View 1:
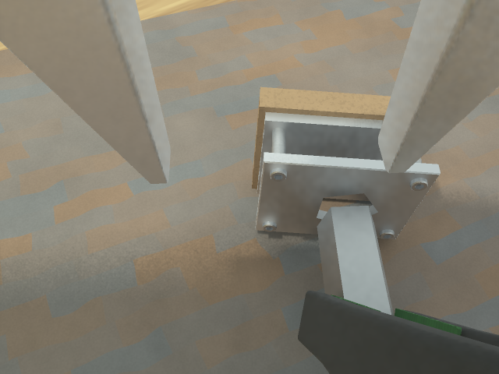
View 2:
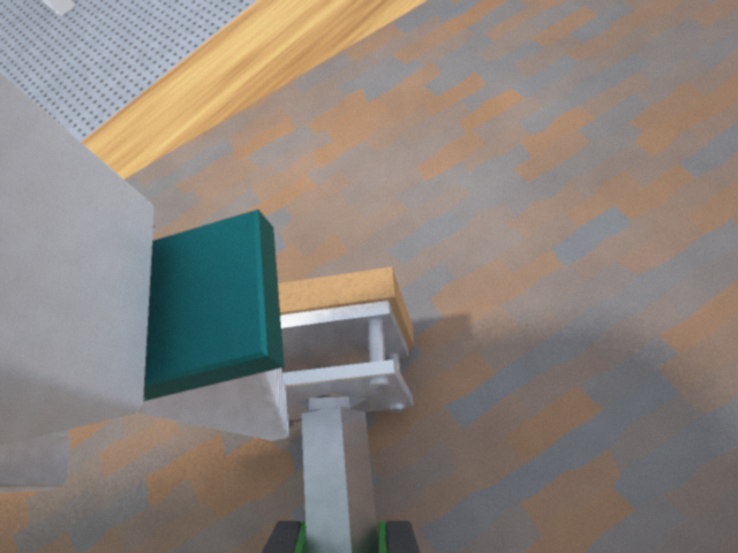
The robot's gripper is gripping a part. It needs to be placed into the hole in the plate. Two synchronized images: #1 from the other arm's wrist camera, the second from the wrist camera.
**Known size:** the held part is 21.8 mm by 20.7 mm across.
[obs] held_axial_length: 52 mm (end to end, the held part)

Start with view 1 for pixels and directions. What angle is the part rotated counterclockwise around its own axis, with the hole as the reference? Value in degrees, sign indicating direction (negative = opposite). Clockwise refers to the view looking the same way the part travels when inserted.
-11
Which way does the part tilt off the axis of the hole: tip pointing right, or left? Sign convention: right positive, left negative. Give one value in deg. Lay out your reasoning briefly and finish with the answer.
Tip at [346, 220]
30 mm back along its center line: [359, 295]
If it were straight, that would be at [353, 297]
The difference has a component of 5.9 px right
At about 3.06 px/mm, that's 5.9 / 3.06 = 1.9 mm
Its back end leans asin(1.9 / 30) = 4° that way, so its tip points left
Answer: -4
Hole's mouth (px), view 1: [345, 209]
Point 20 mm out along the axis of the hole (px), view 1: [350, 257]
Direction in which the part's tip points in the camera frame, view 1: [-0.01, -0.79, 0.61]
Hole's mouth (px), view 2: [331, 402]
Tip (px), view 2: [331, 416]
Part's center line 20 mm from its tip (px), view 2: [335, 479]
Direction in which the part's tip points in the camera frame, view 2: [-0.10, -0.86, 0.50]
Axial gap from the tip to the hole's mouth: 4.5 mm
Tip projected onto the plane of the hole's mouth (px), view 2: [331, 402]
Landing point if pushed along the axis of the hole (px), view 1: [345, 210]
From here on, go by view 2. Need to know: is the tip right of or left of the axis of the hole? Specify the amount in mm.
0.0 mm
